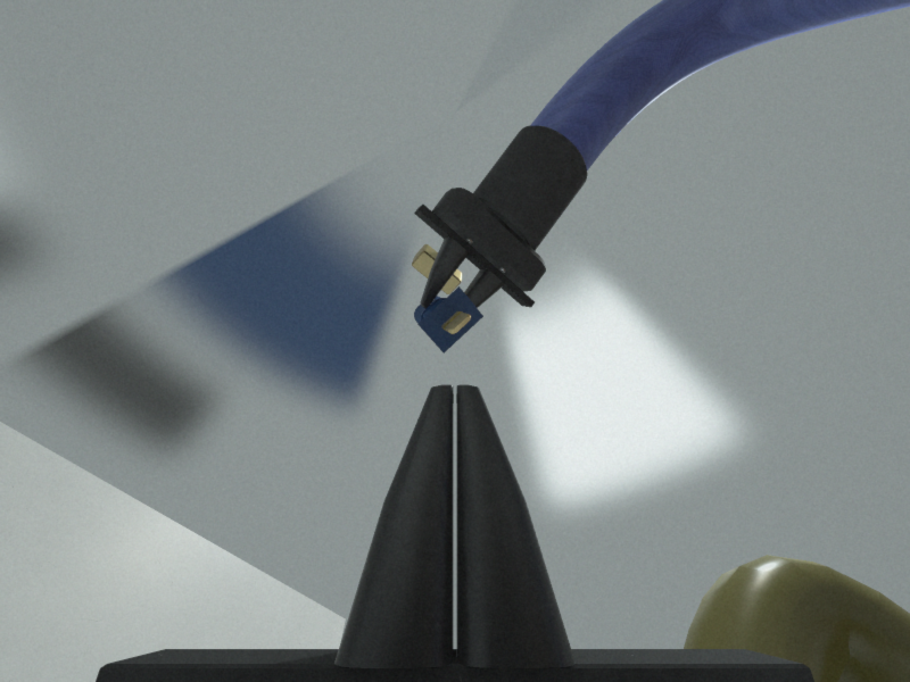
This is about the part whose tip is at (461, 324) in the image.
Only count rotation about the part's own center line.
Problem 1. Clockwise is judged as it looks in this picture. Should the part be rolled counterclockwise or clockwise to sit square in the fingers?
counterclockwise
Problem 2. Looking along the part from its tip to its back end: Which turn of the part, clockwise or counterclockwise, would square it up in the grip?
counterclockwise
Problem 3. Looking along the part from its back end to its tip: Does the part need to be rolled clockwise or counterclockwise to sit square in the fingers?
clockwise
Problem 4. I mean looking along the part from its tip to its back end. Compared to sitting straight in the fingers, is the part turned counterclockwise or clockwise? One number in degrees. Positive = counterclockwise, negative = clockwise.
-11
